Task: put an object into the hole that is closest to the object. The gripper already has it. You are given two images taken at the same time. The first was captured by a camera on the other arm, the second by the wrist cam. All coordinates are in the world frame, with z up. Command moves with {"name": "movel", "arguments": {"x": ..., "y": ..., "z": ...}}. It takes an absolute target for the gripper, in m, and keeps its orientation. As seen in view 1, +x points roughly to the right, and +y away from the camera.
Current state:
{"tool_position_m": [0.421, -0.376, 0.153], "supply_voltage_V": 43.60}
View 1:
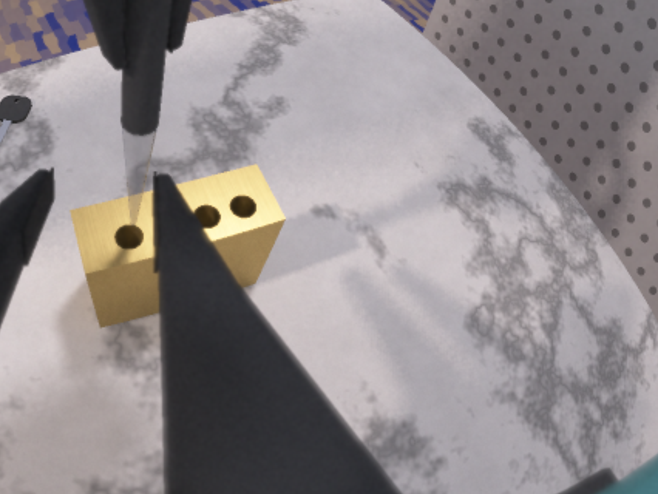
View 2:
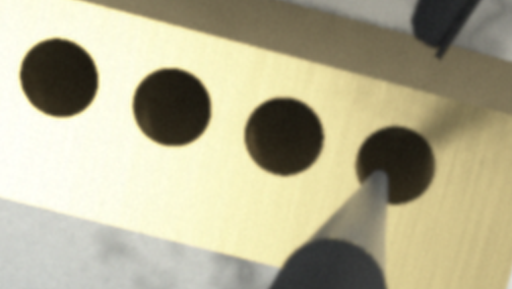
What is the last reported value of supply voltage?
43.60 V
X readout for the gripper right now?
0.421 m
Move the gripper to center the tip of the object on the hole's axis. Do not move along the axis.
{"name": "movel", "arguments": {"x": 0.419, "y": -0.377, "z": 0.153}}
